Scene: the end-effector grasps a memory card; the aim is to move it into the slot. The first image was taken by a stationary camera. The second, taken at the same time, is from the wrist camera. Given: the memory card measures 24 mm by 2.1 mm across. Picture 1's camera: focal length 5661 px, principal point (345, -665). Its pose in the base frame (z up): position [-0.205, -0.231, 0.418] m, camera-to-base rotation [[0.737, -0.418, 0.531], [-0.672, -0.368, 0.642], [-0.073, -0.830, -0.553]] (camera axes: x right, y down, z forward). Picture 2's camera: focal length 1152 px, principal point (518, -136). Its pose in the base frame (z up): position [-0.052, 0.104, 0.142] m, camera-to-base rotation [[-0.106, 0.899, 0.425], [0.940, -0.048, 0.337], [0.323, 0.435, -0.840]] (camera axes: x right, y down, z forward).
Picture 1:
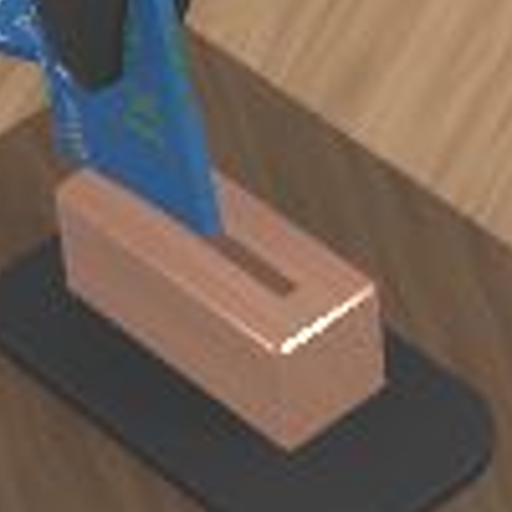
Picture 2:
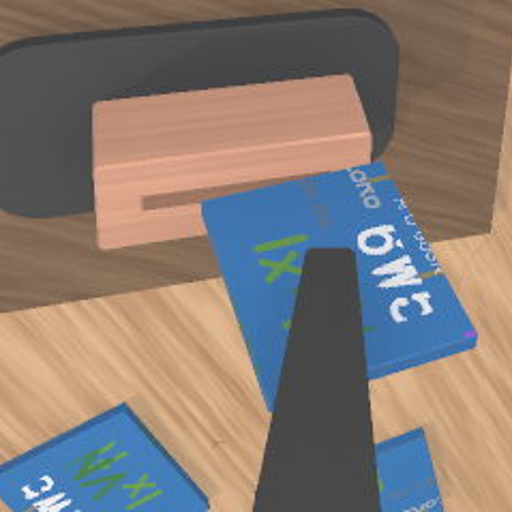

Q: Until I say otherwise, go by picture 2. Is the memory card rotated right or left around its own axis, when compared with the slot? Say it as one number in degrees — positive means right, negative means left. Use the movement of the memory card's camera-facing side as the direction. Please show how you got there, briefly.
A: Across its leading end, its midline runs from (200, 206) to (380, 166)
Matched to the slot, that would run from (200, 207) to (380, 165)
So it's rolled about 0°
Final answer: 0
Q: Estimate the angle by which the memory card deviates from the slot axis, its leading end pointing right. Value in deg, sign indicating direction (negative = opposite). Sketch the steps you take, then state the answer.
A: Leading end at (293, 185)
30 mm back along its center line: (371, 359)
If it were straight, that would be at (337, 369)
The difference has a component of 35.8 px right
At about 9.39 px/mm, that's 35.8 / 9.39 = 3.8 mm
Its rear end leans asin(3.8 / 30) = 7° that way, so its leading end points left
Final answer: -7
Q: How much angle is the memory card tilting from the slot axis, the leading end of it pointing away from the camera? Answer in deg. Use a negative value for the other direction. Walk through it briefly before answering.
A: Leading end at (293, 185)
30 mm back along its center line: (371, 359)
If it were straight, that would be at (337, 369)
The difference has a component of 1.9 px farther from the camera
At about 6.23 px/mm, that's 1.9 / 6.23 = 0.3 mm
Its rear end leans asin(0.3 / 30) = 1° that way, so its leading end points closer to the camera
Final answer: -1
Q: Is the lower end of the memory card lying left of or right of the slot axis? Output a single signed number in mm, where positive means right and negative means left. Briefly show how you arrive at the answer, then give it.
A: Leading end at (293, 185), slot at (238, 191)
Gap along the axis ≈ 4.4 mm
Pushed straight in, it lands at (288, 163)
Its miss has a component of 54.7 px right
Scale that way ≈ 7.75 px/mm
Offset = 54.7 / 7.75 = 7.1 mm
Final answer: 7.1
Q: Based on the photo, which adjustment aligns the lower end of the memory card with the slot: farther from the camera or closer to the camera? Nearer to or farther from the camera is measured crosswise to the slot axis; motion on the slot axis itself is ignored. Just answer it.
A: farther
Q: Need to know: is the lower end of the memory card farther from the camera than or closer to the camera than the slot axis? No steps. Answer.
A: closer
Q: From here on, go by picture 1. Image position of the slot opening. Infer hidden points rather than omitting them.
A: (213, 234)
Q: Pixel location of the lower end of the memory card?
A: (141, 190)
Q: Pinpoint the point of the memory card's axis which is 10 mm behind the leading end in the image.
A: (123, 112)
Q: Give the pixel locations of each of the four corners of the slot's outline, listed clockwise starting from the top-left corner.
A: (127, 185), (145, 173), (301, 284), (282, 297)
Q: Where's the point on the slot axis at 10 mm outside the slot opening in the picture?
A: (204, 162)
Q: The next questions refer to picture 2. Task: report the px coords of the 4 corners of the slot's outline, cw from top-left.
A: (142, 197), (329, 171), (329, 185), (142, 212)
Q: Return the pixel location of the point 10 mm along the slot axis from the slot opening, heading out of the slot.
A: (247, 245)
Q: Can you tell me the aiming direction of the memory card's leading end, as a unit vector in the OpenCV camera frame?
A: [-0.44, -0.42, 0.80]
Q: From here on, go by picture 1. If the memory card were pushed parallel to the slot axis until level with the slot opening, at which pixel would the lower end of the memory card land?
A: (145, 222)
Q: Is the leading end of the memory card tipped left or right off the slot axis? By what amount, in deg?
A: 5° right
